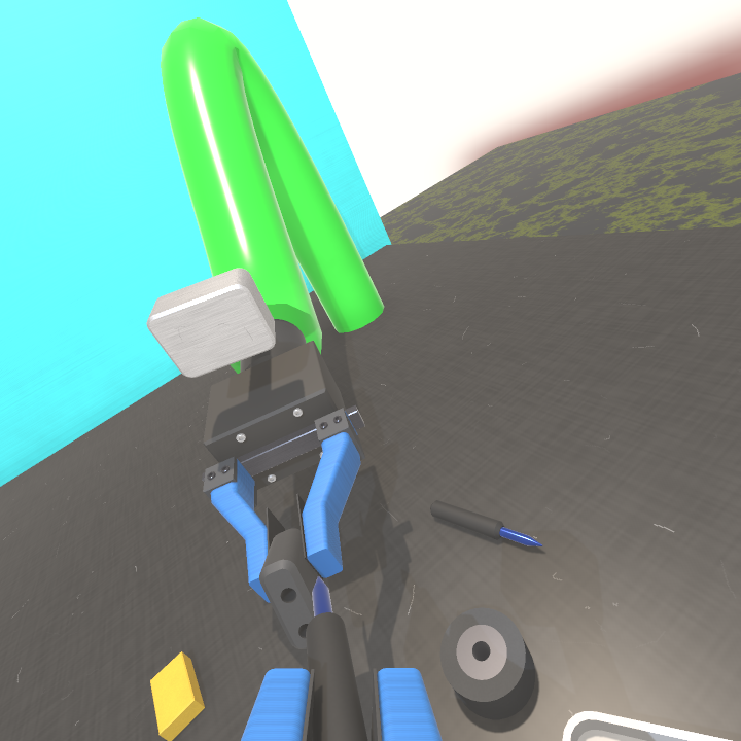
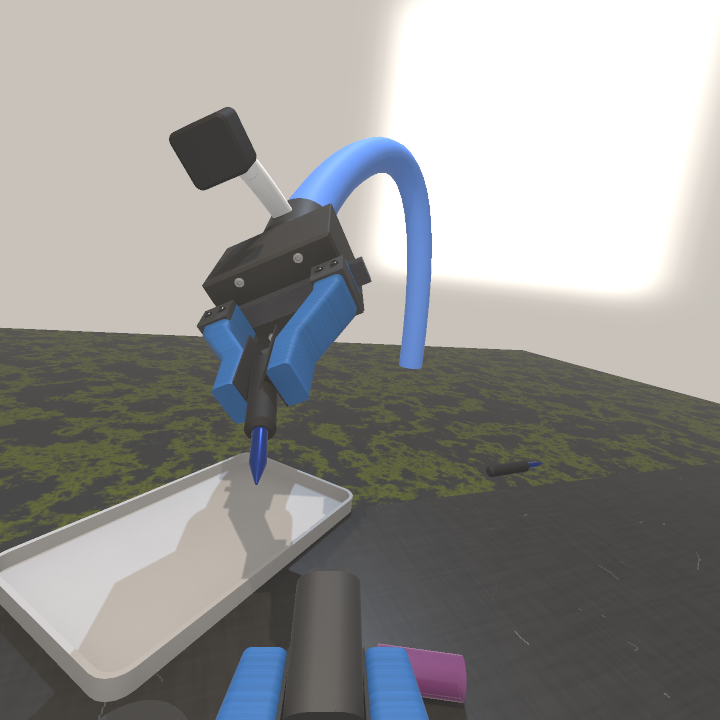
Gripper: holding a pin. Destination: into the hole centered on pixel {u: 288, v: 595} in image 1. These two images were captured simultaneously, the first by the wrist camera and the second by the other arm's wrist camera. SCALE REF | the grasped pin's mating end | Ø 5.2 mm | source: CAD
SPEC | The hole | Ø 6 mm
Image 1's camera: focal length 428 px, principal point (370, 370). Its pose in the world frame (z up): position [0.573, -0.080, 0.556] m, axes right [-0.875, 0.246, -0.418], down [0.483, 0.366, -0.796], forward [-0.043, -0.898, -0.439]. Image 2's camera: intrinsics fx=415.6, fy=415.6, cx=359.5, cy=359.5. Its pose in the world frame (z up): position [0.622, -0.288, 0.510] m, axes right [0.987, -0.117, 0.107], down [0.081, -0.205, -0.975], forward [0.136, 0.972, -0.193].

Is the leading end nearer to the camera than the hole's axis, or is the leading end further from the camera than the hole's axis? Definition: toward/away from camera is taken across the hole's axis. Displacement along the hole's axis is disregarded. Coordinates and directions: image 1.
nearer

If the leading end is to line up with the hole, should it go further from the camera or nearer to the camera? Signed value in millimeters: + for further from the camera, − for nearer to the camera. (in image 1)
+22

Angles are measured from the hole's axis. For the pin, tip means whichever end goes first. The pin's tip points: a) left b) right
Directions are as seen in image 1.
a

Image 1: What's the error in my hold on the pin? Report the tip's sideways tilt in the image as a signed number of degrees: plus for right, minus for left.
-9°

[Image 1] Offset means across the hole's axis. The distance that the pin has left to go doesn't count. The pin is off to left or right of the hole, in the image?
Right

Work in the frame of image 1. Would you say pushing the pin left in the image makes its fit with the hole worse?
No
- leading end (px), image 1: (318, 577)
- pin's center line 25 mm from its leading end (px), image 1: (325, 632)
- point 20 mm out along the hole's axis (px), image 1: (279, 633)
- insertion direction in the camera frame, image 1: [-0.04, -0.09, 1.00]
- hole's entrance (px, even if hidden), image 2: (324, 592)
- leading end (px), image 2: (256, 484)
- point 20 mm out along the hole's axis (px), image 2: (328, 522)
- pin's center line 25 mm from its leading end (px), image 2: (260, 428)
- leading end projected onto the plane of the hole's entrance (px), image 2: (238, 560)
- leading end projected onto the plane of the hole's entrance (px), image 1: (323, 543)
